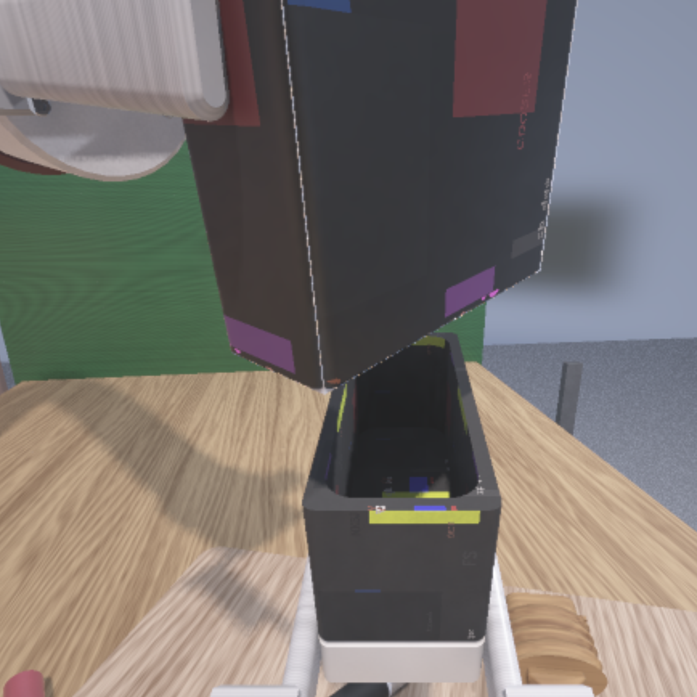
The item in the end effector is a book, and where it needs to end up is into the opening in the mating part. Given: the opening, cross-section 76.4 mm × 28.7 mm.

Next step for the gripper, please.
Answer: Tilt the book's tail end 3° further from the camera, pivoting on its leading end. Twist it 38° anticlockwise, as seen from its tail end. Shift the book 2 mm to the left and 12 mm further from the camera. Then guide it straight in.
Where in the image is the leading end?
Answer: (413, 305)
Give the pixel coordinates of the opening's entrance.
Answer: (402, 394)
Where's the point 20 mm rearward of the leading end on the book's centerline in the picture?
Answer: (413, 197)
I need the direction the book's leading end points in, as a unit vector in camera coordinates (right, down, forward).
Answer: [0.01, 0.86, 0.52]
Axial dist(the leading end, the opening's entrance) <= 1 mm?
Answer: No
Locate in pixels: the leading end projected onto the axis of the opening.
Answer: (402, 287)
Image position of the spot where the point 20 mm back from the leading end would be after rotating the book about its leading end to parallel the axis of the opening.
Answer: (414, 196)
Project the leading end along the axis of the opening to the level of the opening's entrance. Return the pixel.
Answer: (411, 419)
